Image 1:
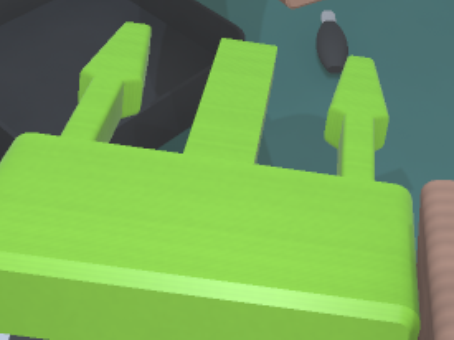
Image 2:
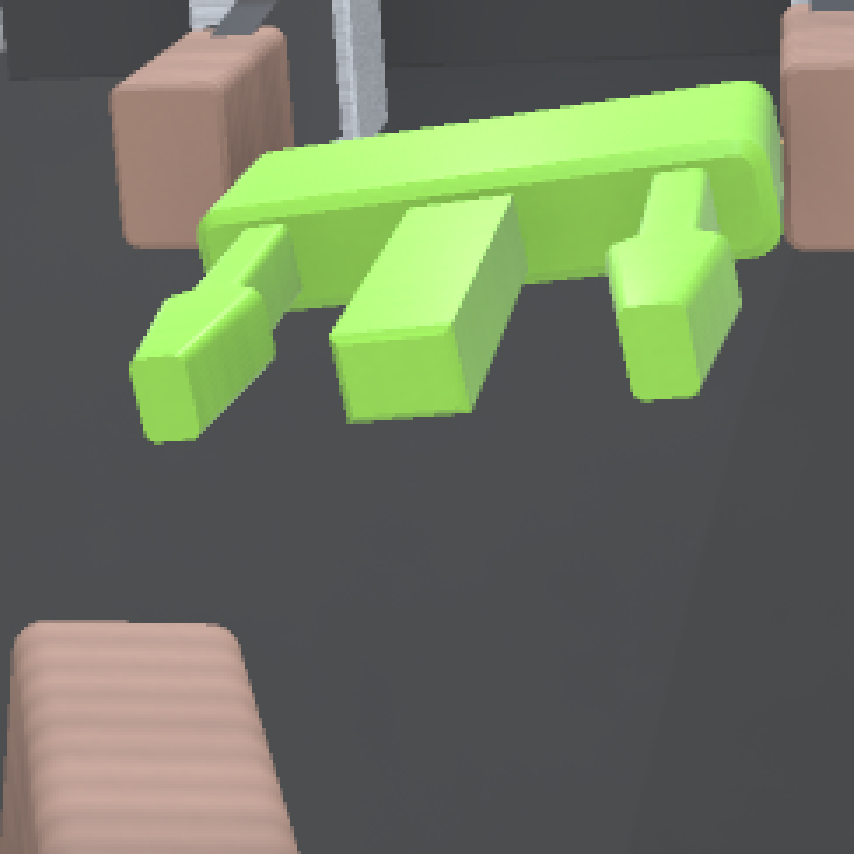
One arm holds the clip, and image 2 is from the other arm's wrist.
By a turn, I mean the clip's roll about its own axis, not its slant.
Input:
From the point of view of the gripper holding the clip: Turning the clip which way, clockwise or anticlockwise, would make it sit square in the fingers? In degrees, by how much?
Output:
7.8 deg anticlockwise
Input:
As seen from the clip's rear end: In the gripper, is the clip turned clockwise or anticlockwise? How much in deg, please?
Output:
7.8 deg clockwise
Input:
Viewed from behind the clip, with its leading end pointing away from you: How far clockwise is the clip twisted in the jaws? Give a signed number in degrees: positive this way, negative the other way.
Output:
7.8
